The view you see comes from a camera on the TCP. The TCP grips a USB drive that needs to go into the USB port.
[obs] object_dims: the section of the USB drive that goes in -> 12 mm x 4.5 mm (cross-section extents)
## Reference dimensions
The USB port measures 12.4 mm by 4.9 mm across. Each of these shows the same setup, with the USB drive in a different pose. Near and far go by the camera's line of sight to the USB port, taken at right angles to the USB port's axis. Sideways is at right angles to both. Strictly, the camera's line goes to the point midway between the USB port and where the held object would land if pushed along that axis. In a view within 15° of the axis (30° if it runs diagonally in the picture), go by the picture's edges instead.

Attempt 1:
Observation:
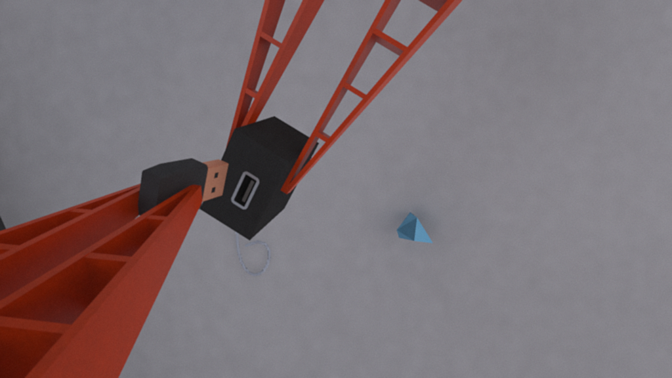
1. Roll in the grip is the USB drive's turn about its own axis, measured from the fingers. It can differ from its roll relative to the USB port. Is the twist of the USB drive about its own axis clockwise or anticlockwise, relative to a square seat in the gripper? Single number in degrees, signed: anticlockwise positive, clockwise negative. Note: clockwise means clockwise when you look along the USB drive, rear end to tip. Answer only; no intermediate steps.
-14
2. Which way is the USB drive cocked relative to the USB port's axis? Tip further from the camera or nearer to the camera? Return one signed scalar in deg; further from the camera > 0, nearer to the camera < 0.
-5

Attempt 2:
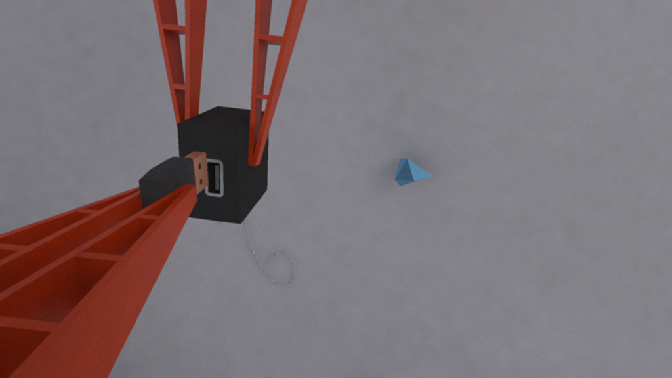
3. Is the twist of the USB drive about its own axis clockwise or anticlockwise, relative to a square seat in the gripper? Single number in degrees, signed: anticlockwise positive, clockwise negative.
0
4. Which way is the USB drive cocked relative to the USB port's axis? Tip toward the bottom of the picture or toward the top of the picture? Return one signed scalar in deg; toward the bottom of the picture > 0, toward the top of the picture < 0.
0
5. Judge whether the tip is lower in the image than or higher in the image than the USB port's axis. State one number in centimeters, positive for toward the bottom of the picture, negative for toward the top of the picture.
-0.72

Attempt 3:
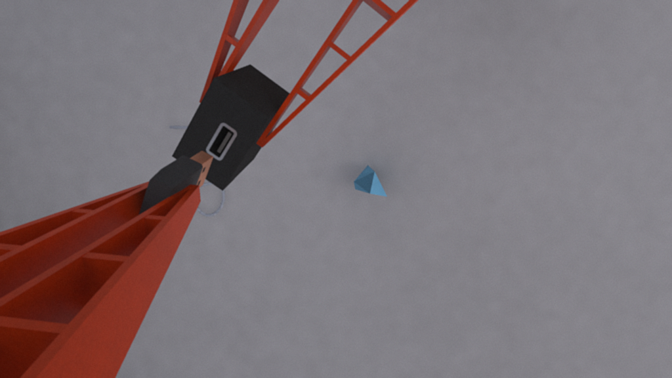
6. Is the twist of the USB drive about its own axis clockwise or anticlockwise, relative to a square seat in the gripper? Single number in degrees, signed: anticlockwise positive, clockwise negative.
-23
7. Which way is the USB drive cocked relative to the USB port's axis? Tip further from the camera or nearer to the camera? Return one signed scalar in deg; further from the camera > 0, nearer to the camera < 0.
3
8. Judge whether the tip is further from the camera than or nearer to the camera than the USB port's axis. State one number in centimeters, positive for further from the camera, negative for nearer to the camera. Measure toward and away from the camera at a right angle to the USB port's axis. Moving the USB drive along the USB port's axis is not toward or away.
0.31

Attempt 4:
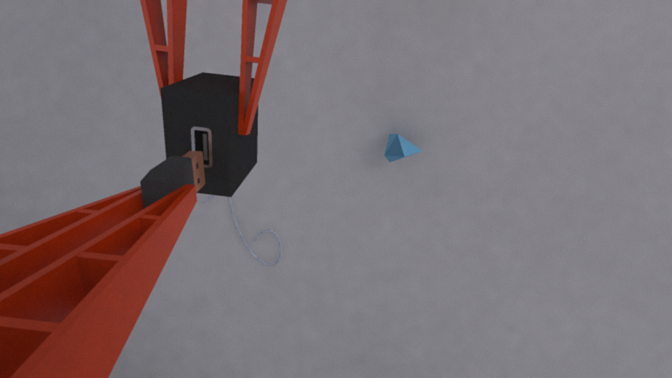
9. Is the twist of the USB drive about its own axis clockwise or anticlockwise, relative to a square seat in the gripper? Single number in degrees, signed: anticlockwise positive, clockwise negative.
0
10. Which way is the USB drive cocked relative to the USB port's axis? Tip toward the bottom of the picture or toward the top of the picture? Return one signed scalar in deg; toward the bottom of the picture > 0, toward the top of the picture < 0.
2
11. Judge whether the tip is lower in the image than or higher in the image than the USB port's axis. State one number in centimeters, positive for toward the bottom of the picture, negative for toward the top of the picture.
0.57

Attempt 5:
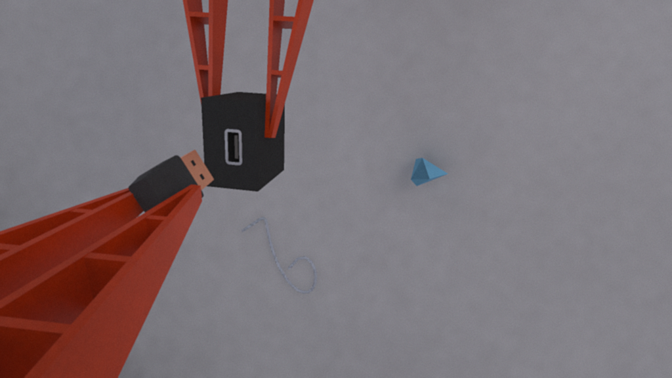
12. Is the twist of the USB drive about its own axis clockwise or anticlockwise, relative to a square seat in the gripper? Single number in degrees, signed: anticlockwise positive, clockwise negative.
29
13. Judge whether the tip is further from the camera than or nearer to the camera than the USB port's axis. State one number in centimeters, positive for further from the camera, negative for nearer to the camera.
0.08

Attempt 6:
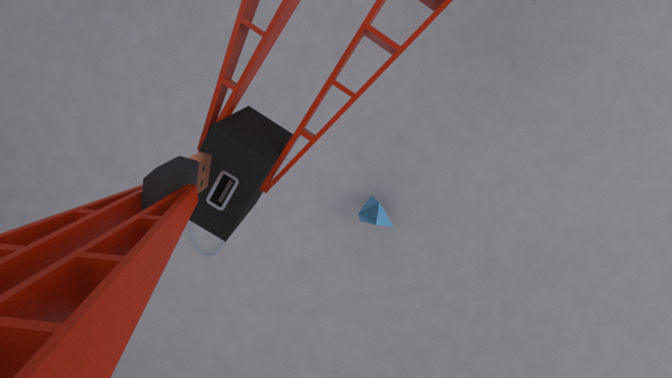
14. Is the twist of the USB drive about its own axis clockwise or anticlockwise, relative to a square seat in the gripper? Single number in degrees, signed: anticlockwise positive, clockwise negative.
-11
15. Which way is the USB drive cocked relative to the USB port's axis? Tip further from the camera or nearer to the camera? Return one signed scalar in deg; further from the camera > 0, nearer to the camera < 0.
-1

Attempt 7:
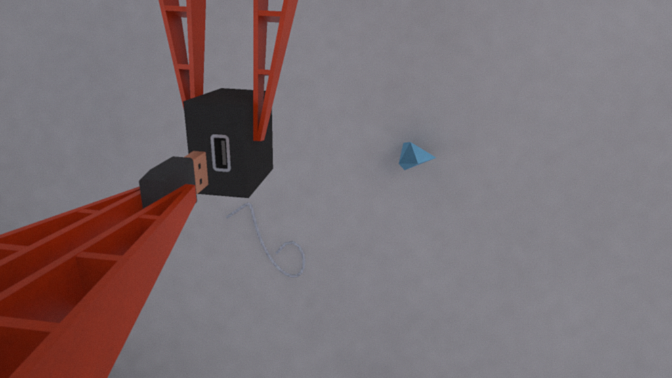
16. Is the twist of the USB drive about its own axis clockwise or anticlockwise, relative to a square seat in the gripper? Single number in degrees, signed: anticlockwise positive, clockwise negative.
0
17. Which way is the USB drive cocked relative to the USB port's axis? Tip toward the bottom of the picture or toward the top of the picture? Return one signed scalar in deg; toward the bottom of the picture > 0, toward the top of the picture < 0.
0
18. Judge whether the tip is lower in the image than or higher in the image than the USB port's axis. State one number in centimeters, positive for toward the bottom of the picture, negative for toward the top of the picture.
0.00

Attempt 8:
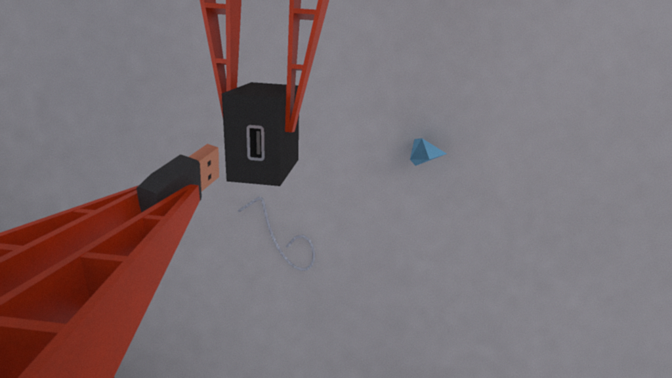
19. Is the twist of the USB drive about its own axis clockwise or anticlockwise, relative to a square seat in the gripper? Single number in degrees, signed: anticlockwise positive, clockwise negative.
-8
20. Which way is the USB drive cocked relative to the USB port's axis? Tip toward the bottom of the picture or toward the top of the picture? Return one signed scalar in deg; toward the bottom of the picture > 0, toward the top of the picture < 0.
-10
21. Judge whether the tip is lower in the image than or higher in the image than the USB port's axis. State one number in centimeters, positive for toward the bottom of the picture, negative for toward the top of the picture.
-0.19
